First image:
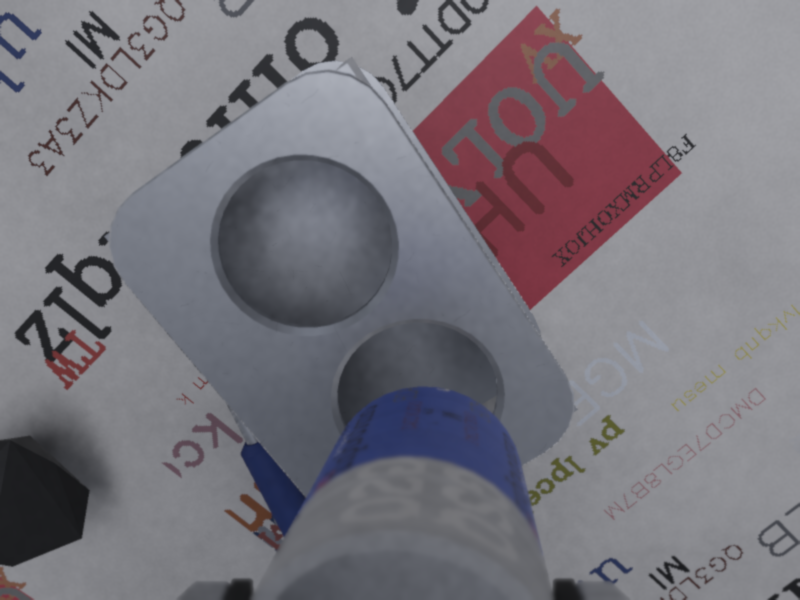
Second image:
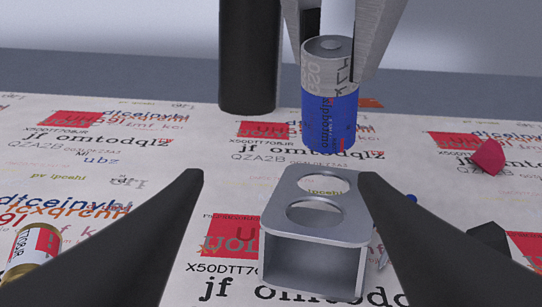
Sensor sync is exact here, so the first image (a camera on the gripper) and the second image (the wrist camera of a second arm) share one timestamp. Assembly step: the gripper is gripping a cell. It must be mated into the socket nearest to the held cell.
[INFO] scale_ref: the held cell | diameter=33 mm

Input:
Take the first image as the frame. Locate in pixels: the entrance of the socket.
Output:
(418, 400)
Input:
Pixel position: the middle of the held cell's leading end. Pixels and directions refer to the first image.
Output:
(425, 480)
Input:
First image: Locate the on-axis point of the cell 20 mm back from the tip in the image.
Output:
(419, 526)
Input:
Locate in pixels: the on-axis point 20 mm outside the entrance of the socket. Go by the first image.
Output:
(423, 449)
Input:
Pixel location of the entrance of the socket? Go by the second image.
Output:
(323, 182)
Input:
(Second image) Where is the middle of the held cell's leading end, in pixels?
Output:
(328, 138)
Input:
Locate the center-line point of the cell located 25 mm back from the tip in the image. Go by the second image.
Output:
(329, 103)
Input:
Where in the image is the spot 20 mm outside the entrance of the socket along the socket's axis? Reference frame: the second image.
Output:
(326, 153)
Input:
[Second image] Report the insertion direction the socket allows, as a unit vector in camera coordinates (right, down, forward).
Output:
[-0.05, 0.92, 0.39]
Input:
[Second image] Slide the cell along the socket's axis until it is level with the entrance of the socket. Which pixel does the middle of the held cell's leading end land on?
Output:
(324, 182)
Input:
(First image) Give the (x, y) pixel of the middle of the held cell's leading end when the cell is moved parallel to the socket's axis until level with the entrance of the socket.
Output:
(416, 400)
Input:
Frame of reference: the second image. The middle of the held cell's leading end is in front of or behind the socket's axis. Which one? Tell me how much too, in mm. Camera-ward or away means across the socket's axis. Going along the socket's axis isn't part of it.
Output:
0.2 mm in front
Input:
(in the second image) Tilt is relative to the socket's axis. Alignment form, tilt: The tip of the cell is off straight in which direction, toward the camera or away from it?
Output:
The tip is off straight by 14° away from the camera.
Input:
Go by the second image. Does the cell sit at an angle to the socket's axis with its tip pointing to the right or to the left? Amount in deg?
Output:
3° right
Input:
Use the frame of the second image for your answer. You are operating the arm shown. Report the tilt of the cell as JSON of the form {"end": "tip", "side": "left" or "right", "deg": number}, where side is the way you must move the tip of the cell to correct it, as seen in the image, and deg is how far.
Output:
{"end": "tip", "side": "left", "deg": 3}
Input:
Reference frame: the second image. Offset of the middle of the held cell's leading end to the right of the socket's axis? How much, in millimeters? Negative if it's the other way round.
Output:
0.2
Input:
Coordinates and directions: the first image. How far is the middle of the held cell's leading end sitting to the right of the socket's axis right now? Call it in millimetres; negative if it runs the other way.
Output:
-0.3
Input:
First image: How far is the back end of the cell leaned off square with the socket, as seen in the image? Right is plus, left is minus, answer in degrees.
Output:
-5°
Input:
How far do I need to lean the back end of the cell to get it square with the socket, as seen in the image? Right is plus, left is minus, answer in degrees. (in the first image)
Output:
5°
